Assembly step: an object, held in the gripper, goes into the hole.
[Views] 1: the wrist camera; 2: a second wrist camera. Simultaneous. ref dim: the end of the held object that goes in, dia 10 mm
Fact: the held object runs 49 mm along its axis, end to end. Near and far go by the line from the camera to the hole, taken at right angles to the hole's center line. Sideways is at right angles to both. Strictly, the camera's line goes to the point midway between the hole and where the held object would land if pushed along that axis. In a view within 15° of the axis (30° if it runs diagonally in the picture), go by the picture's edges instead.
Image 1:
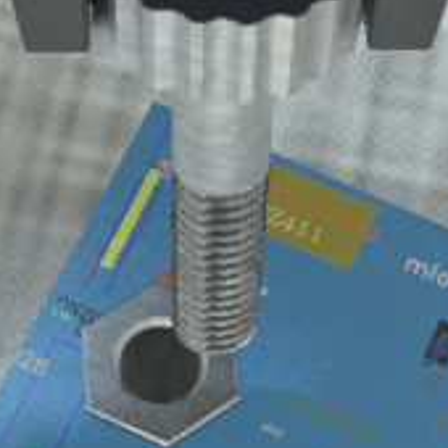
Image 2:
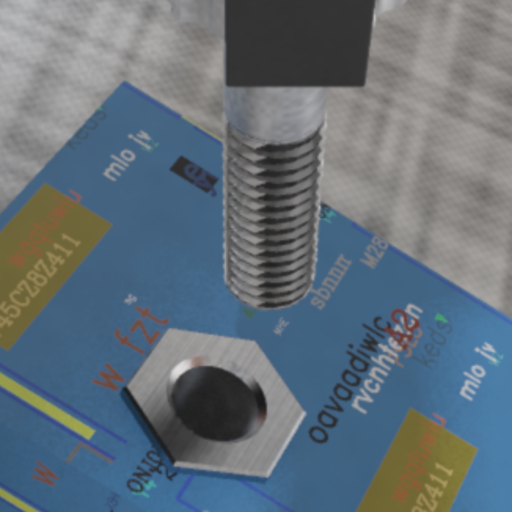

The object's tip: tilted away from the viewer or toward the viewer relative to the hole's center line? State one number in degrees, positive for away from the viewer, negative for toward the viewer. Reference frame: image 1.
-18.3
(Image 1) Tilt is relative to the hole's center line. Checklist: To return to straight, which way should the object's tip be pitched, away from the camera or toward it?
The tip should be pitched 18.3° away from the camera.
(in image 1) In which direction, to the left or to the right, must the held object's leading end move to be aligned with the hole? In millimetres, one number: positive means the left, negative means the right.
6.4
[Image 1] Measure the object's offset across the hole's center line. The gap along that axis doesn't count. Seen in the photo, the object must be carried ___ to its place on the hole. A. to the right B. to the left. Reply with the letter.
B
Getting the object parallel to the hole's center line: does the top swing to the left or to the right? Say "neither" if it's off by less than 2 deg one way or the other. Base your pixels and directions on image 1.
neither
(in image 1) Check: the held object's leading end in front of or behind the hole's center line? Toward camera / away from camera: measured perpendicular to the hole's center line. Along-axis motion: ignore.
in front
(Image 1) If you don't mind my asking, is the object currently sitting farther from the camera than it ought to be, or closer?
closer
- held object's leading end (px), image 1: [214, 324]
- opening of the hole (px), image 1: [160, 362]
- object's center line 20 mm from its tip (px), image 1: [219, 193]
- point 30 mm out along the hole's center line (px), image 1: [159, 256]
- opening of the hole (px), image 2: [217, 398]
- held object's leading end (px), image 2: [269, 278]
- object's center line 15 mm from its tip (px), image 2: [272, 178]
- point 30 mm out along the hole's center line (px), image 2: [310, 226]
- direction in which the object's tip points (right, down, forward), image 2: [0.00, 0.53, 0.85]
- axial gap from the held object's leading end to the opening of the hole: 14.8 mm
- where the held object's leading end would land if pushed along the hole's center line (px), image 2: [227, 357]
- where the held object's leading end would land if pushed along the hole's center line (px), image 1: [210, 370]
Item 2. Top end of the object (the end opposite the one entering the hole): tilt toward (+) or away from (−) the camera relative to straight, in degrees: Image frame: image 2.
7.2°
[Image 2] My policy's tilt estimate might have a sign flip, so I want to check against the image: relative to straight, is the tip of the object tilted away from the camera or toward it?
The tip is tilted away from the camera.
